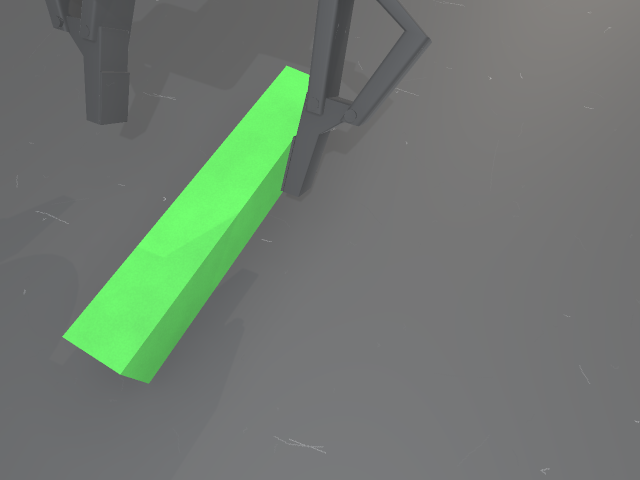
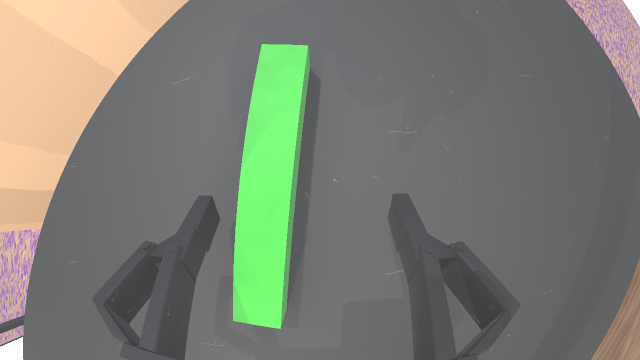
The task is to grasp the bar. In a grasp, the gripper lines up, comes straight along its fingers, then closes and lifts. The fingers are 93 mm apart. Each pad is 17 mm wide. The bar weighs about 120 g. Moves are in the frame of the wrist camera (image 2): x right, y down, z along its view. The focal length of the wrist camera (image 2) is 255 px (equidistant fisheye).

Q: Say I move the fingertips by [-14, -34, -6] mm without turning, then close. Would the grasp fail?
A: Yes

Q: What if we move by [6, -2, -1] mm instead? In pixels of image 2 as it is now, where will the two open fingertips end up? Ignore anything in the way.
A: [226, 203] and [402, 201]

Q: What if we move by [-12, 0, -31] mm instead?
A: [167, 213] and [381, 214]

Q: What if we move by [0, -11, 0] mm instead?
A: [216, 187] and [390, 185]
